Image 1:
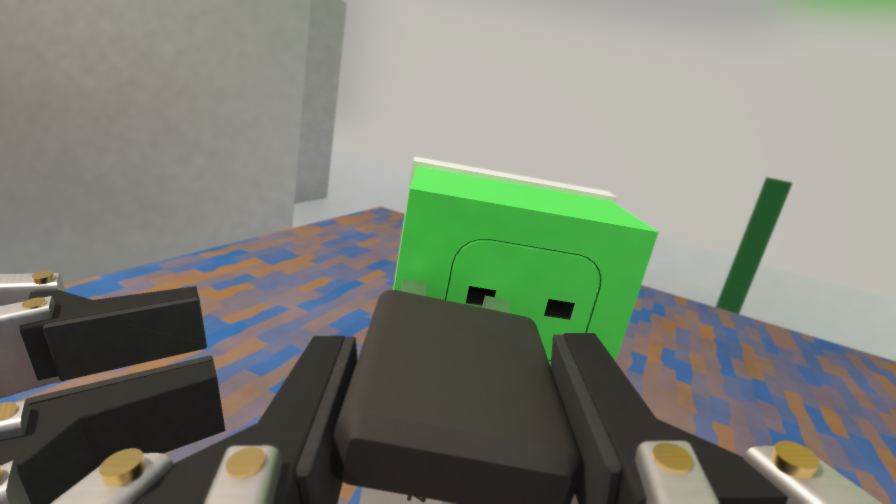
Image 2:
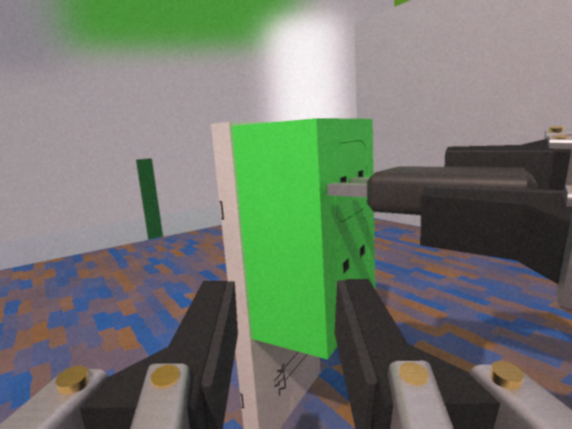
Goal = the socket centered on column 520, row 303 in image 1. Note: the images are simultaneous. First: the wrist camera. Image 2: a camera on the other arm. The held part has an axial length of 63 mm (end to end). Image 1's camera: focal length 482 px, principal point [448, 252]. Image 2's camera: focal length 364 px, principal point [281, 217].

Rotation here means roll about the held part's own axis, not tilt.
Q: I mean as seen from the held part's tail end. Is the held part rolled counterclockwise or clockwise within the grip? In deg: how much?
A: 13 deg clockwise
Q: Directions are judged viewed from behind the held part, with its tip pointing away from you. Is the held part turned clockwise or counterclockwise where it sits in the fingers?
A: Clockwise
